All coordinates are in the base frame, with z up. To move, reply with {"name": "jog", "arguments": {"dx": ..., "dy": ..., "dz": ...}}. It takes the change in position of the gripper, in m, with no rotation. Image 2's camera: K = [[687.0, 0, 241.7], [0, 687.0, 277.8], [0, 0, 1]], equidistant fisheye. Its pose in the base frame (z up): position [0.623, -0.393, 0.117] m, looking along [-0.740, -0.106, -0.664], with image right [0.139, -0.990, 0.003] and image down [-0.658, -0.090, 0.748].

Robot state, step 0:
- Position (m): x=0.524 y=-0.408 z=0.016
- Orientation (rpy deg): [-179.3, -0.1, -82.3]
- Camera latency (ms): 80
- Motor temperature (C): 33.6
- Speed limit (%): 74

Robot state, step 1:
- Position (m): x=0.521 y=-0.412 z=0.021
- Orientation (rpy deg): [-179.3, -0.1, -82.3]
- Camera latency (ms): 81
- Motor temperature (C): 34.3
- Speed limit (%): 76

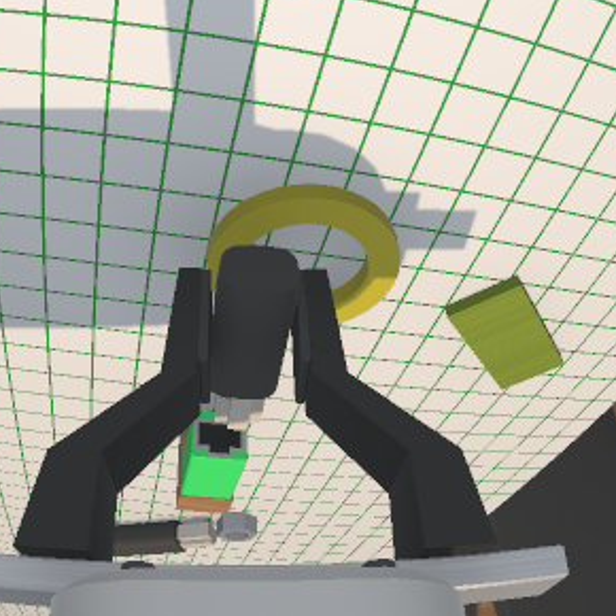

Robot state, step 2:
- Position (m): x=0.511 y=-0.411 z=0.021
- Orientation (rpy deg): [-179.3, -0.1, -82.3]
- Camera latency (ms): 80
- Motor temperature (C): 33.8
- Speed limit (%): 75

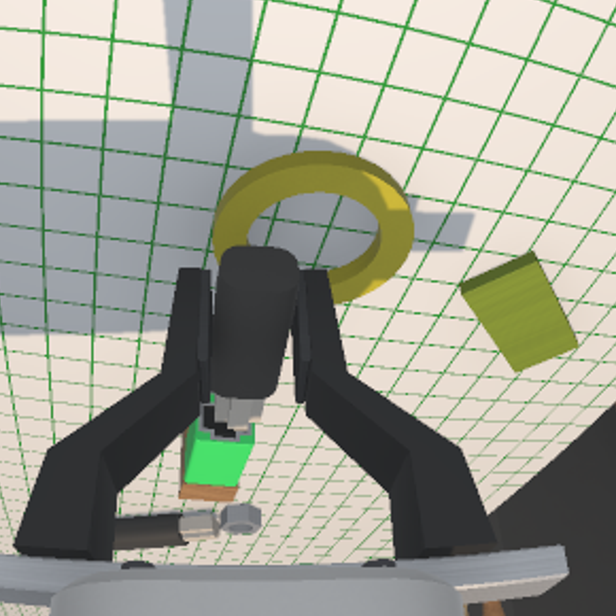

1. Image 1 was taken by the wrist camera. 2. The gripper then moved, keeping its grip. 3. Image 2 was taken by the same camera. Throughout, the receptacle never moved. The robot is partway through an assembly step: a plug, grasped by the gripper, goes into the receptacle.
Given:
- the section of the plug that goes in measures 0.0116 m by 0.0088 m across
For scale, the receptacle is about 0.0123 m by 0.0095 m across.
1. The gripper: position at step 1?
x=0.521 y=-0.412 z=0.021

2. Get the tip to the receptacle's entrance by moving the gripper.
{"name": "jog", "arguments": {"dx": -0.012, "dy": 0.002, "dz": -0.005}}

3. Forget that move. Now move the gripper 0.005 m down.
{"name": "jog", "arguments": {"dx": 0.000, "dy": 0.000, "dz": -0.005}}

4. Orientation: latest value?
[-179.3, -0.1, -82.3]
